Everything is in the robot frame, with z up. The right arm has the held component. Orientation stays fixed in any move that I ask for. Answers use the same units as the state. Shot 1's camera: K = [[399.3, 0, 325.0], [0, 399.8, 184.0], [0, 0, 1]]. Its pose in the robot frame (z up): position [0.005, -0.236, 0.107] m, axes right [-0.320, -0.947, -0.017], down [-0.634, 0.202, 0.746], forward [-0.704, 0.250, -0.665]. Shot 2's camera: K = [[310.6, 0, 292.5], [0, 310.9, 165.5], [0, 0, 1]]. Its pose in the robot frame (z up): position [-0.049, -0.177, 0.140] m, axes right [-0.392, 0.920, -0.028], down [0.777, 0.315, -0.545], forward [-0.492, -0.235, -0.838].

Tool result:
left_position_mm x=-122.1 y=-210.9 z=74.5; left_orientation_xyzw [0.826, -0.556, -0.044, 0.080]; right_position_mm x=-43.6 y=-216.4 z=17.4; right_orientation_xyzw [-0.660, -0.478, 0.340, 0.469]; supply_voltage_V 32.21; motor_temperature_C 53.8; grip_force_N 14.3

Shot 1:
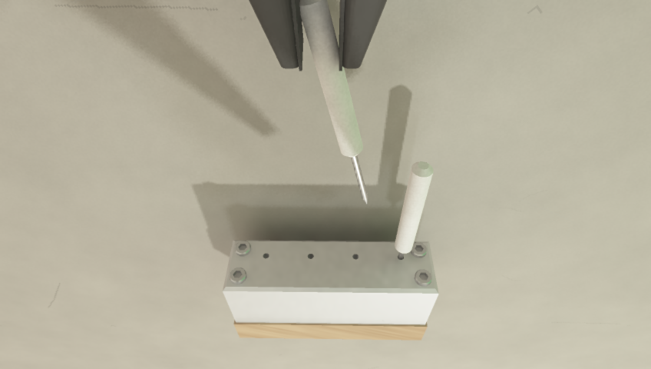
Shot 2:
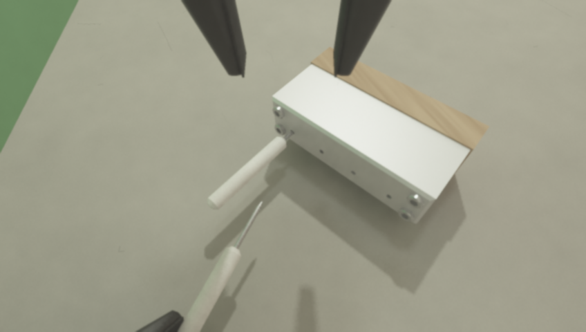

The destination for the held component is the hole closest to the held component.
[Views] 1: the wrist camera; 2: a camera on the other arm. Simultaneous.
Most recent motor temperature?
53.8 C
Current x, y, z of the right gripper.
x=-43.6 y=-216.4 z=17.4
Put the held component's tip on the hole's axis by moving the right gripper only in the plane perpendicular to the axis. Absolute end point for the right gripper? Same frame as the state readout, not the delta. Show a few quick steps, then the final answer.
Now at x=-43.6 y=-216.4 z=17.4
Move by x=0.6 y=1.8 z=-2.8
x: -43.6 + 0.6 = -43.0
y: -216.4 + 1.8 = -214.6
z: 17.4 - 2.8 = 14.6
So: x=-43.0 y=-214.6 z=14.6
